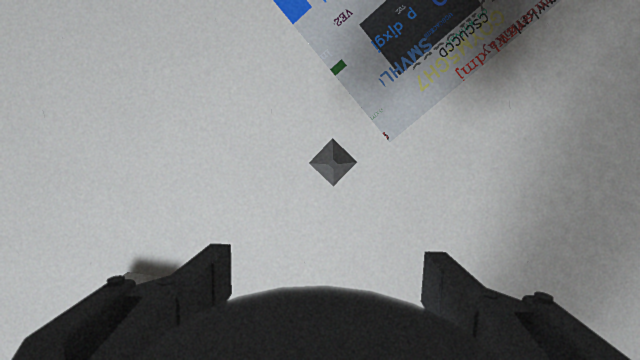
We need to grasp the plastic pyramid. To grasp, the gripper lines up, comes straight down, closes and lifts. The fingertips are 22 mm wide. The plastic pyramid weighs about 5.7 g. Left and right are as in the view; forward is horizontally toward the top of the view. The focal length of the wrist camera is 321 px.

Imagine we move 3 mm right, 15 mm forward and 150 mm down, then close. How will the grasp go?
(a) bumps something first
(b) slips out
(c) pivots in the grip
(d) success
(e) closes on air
b
